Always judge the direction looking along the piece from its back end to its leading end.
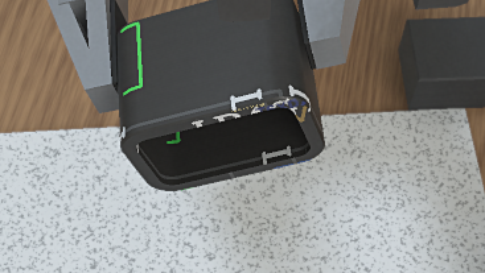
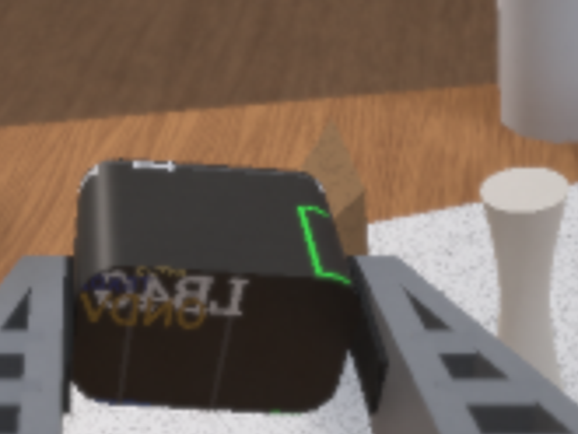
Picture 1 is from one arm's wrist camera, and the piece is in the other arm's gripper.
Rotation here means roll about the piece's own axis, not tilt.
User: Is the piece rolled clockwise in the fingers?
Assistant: yes
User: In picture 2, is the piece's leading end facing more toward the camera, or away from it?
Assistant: away
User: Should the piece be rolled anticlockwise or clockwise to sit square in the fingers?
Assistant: anticlockwise
